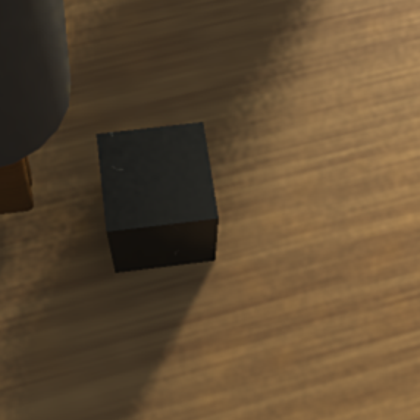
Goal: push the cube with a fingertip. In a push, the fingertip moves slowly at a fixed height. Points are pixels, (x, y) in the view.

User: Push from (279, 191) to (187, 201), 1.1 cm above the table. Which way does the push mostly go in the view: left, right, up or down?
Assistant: left

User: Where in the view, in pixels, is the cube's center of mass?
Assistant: (157, 199)

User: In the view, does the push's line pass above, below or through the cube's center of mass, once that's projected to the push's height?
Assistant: Through it

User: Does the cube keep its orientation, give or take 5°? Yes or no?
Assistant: Yes
